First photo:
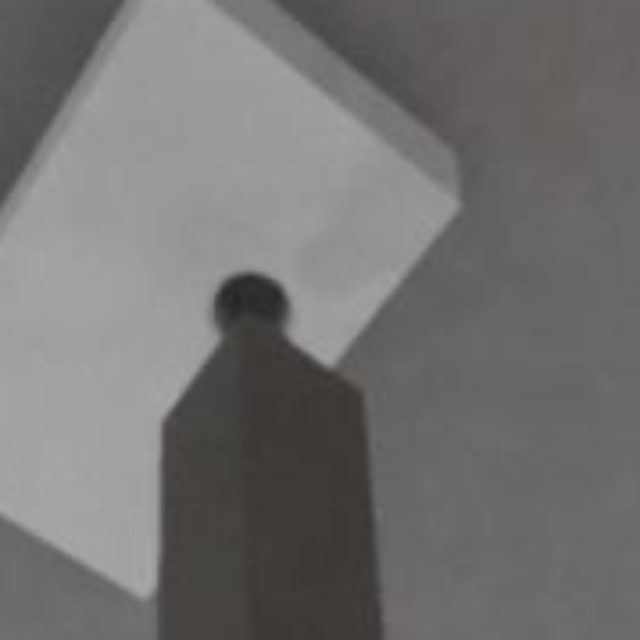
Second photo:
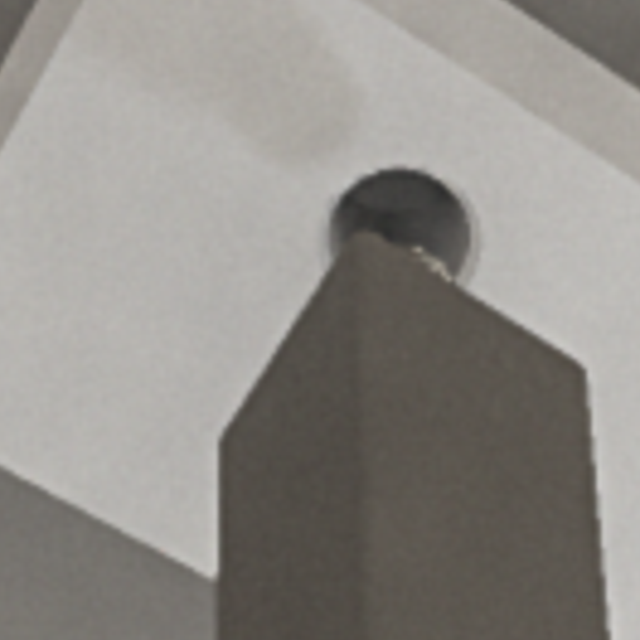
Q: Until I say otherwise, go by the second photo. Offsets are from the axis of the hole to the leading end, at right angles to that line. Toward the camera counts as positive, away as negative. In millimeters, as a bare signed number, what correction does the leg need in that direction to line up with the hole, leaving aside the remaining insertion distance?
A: -2
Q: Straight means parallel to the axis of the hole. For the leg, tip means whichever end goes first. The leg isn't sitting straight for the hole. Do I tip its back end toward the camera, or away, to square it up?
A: Away
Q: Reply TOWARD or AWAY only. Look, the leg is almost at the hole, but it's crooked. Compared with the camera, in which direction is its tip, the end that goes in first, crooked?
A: AWAY
